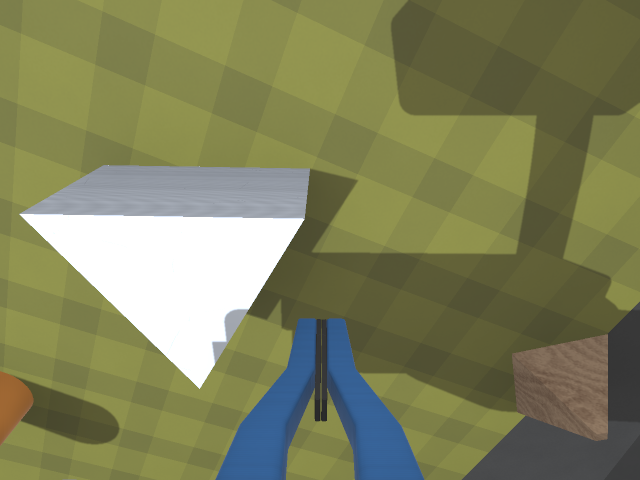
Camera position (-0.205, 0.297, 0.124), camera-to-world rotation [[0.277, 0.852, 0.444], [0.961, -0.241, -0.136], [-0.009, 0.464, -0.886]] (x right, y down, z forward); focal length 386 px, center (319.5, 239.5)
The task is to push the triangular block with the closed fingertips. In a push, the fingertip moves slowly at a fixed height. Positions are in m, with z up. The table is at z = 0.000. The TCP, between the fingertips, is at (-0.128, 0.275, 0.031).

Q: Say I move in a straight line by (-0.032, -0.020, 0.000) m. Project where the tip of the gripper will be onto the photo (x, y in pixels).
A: (221, 259)

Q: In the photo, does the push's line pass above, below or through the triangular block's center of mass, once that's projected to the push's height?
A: Above it

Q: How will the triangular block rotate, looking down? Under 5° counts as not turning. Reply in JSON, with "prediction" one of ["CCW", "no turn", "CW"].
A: {"prediction": "CCW"}

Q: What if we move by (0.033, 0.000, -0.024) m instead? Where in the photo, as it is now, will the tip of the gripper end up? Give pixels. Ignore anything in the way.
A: (344, 350)
